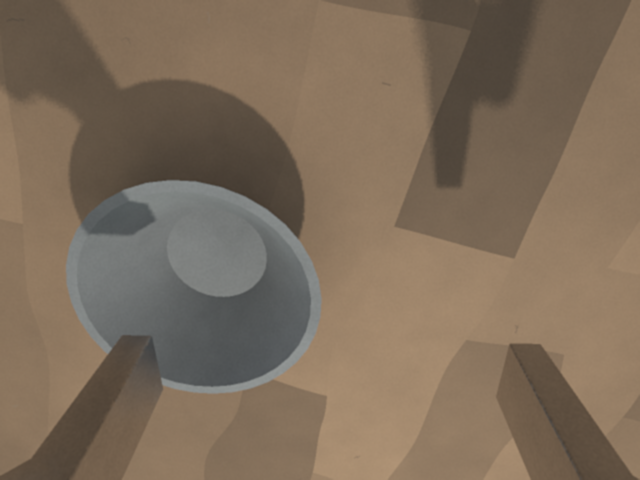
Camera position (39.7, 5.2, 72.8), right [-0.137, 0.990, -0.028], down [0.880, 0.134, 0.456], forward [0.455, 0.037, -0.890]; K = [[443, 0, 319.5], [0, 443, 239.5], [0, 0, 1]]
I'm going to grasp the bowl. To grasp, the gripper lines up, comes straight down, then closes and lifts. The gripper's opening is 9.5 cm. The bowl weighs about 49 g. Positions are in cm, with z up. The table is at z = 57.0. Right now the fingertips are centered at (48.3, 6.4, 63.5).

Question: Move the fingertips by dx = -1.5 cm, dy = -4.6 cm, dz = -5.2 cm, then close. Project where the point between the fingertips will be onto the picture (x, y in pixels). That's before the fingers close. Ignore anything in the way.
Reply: (208, 220)

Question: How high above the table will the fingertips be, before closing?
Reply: 1.3 cm

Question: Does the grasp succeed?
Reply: Yes

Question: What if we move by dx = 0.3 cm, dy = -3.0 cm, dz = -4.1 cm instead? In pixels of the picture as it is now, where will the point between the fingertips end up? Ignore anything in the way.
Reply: (246, 282)

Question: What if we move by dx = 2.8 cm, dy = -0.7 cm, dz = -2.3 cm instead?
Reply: (298, 378)

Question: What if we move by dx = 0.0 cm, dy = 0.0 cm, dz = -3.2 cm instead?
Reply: (329, 301)
